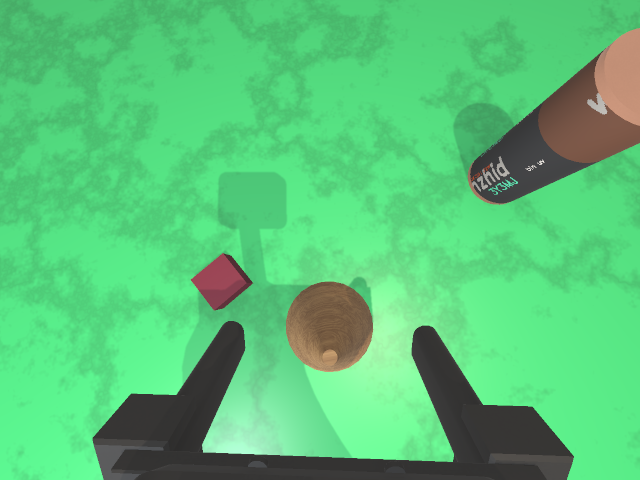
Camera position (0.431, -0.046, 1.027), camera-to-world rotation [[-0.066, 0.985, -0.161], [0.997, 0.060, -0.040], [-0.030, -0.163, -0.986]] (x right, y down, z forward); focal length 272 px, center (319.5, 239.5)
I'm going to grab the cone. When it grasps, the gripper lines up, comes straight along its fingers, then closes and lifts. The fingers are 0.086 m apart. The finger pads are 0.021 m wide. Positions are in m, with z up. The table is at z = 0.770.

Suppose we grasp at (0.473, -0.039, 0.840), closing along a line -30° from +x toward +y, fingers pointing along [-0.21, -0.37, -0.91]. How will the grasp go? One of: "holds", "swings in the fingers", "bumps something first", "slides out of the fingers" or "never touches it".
holds
